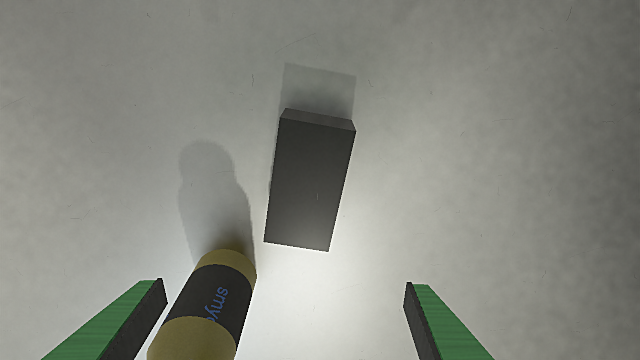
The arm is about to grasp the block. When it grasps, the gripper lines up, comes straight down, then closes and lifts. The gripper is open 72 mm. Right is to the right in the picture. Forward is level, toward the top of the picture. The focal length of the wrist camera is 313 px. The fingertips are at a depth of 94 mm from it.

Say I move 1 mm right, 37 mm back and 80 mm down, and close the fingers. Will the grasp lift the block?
No.

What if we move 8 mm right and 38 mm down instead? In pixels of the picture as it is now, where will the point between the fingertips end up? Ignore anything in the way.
[313, 227]

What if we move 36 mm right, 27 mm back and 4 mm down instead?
[393, 345]

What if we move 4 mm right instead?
[298, 292]

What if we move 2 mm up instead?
[284, 298]

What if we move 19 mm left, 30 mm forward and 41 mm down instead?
[243, 155]

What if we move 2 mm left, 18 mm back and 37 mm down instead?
[292, 263]
